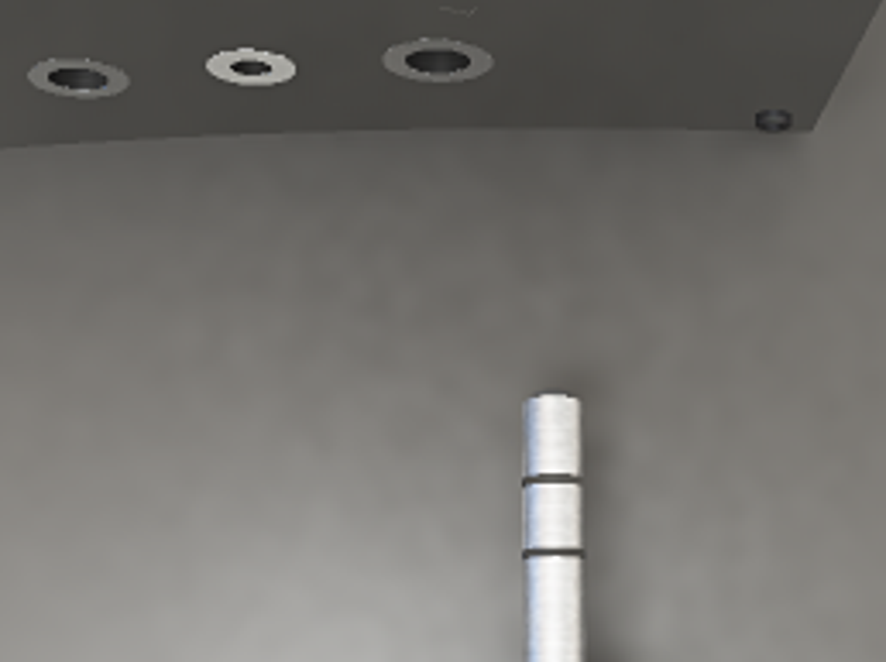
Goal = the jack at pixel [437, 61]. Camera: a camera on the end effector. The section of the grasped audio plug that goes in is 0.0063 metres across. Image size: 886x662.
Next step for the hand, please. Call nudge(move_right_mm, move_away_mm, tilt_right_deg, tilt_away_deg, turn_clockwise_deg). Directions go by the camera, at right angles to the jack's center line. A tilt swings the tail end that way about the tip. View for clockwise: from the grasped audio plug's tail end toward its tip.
nudge(-12.6, -8.0, 0, 7, 0)
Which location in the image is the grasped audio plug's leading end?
(552, 395)
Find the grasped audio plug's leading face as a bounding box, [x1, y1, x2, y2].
[531, 389, 573, 400]
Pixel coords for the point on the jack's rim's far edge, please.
(439, 73)
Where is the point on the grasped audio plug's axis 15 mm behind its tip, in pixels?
(553, 536)
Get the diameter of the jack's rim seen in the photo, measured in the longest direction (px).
66
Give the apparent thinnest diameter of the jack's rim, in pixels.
25
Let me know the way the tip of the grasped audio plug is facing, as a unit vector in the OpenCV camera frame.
[-0.01, -0.98, 0.21]
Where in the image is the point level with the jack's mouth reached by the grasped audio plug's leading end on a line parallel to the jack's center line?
(555, 90)
